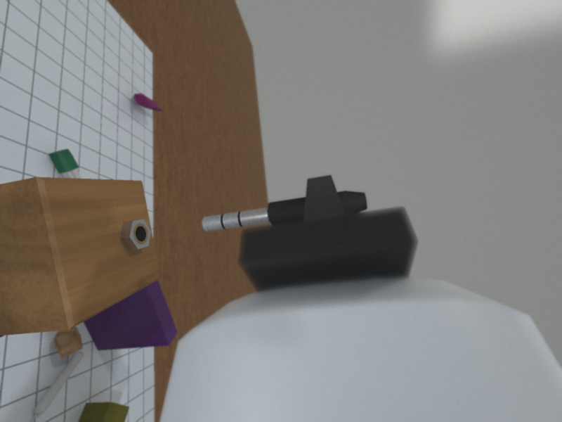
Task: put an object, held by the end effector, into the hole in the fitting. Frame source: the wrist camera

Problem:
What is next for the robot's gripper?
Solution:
It's lined up and straight, so push it straight in.
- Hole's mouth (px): [140, 233]
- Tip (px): [203, 224]
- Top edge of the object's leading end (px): [203, 219]
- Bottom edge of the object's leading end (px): [204, 229]
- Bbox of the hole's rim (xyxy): [135, 226, 146, 241]
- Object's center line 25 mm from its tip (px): [259, 216]
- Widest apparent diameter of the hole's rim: 16 px
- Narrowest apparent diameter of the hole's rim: 11 px
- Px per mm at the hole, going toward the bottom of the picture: 2.2
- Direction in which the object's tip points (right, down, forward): [-0.98, 0.14, 0.17]
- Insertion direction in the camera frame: [-0.98, 0.14, 0.17]
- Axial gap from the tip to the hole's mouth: 30.7 mm
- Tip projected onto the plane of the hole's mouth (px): [140, 233]
